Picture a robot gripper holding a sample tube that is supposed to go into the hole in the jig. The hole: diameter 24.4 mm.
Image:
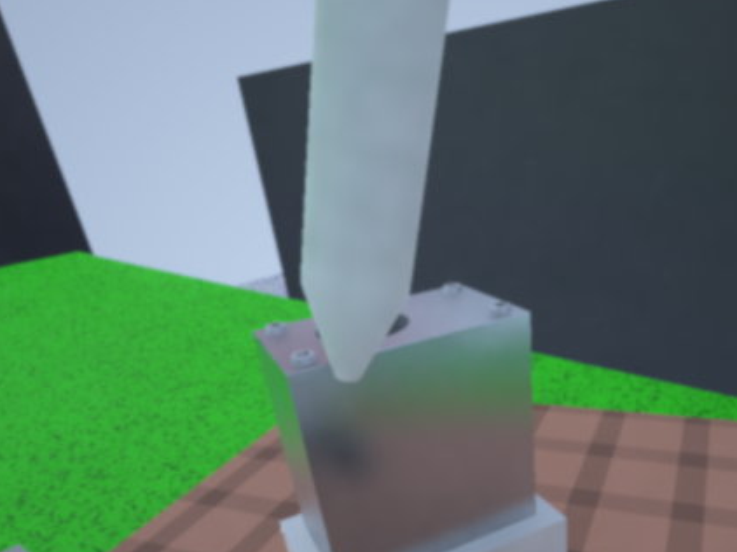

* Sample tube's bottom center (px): [347, 376]
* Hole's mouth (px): [362, 326]
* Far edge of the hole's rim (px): [359, 313]
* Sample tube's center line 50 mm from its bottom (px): [373, 100]
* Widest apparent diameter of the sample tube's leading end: 25 px
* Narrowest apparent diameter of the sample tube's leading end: 10 px
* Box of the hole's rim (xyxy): [315, 311, 409, 342]
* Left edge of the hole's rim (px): [315, 333]
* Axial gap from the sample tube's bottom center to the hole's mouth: 0.8 mm
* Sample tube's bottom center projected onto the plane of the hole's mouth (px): [348, 380]
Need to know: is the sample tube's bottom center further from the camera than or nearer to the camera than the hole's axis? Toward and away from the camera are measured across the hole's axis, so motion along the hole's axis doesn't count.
Nearer
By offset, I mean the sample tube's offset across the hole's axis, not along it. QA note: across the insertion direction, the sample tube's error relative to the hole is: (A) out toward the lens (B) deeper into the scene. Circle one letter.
A
